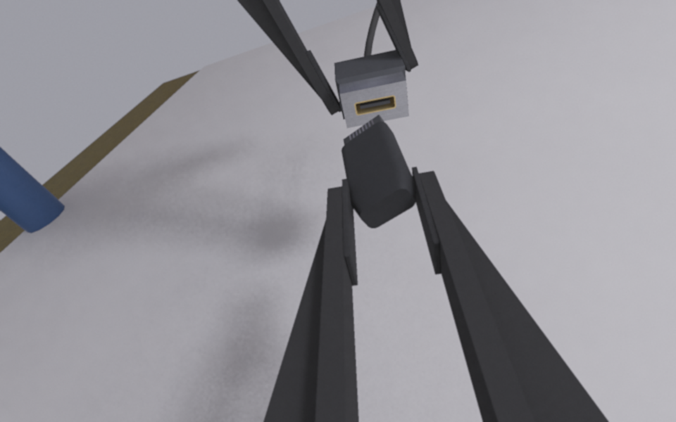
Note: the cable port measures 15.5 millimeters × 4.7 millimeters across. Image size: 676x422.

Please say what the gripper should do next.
Swing the gripped cable connector's tail end 3.8 deg to the left, pivoting on its tip. Twist it 24.7 deg clockwise, as seen from its tail end. Shift the gripped cable connector 5.9 mm to the right and 3.8 mm further from the camera. Then slide it straight in.
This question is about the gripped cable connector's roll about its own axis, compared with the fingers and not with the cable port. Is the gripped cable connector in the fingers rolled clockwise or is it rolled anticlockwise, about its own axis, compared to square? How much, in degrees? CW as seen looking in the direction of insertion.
Anticlockwise, 24.6 deg
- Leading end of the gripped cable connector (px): (363, 131)
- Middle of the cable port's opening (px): (375, 105)
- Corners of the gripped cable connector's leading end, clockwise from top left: (342, 139), (378, 113), (385, 123), (349, 147)
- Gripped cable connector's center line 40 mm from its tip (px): (385, 201)
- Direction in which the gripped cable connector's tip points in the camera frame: [-0.08, -0.62, 0.78]
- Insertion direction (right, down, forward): [-0.02, -0.65, 0.76]
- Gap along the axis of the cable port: 25.6 mm
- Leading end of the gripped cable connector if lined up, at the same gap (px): (382, 137)
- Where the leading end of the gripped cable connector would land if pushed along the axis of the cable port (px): (358, 99)
